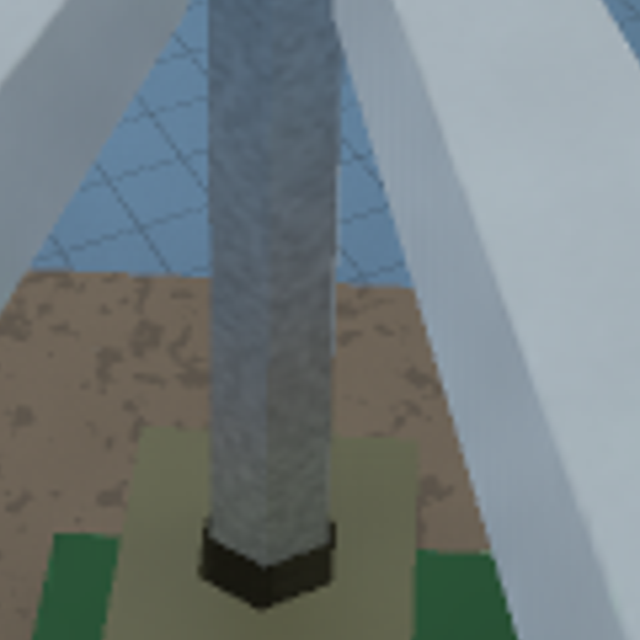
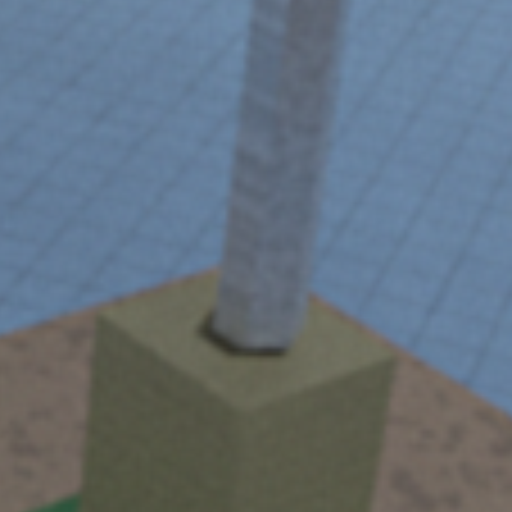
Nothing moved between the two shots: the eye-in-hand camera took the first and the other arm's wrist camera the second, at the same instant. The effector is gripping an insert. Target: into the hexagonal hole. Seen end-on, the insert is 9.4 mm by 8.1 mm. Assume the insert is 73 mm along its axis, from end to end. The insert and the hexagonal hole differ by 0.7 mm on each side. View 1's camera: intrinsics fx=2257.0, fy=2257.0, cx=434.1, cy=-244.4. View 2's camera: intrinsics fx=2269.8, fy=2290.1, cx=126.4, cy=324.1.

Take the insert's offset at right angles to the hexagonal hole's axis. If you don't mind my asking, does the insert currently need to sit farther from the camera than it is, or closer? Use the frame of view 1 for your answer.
closer
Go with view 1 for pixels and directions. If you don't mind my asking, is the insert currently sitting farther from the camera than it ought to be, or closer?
farther
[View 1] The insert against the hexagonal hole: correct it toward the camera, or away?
toward the camera
